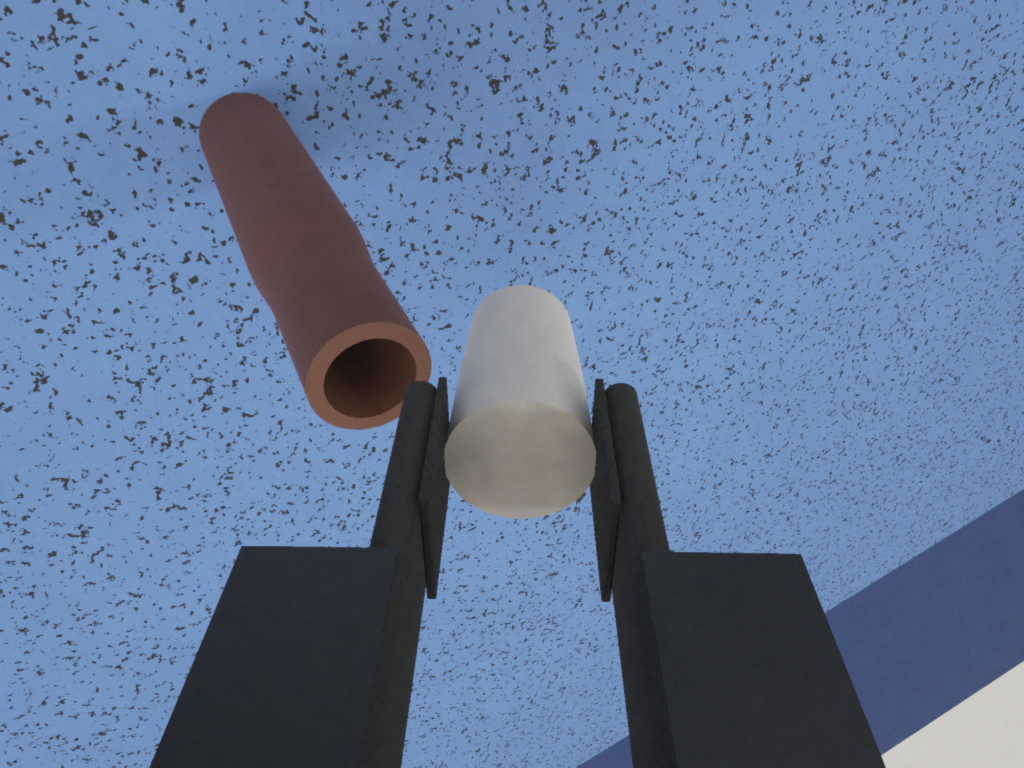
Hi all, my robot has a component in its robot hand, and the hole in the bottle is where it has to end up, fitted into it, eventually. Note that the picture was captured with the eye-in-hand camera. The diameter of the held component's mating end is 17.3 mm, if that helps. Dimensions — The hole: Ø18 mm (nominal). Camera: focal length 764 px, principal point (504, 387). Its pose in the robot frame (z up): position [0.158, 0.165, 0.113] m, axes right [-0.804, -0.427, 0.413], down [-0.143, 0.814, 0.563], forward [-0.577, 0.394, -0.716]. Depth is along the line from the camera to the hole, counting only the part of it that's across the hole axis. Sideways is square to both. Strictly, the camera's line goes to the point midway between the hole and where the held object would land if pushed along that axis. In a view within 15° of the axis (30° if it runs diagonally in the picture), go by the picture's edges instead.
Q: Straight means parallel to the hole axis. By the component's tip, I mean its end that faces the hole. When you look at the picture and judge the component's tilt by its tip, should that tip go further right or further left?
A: The tip should go further left.
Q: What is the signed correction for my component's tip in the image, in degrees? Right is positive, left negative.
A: -22°
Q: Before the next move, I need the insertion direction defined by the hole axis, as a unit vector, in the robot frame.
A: [0.00, 0.00, -1.00]
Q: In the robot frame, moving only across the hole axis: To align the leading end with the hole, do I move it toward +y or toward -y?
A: +y
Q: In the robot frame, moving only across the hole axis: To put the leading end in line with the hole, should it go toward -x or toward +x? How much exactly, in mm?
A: +x, 6 mm
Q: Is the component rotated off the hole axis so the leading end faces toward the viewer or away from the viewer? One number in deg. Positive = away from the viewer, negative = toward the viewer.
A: +15
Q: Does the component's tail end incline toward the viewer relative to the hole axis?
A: Yes
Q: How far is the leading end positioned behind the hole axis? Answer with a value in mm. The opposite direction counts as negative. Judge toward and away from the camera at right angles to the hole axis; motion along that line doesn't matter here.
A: -13
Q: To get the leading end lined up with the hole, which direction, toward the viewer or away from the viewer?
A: Away
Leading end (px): (521, 329)
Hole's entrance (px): (371, 379)
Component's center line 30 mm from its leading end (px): (520, 453)
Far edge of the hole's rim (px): (393, 407)
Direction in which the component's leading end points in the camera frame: [0.02, -0.57, 0.82]
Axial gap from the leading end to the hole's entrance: 26 mm
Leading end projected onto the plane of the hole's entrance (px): (458, 254)
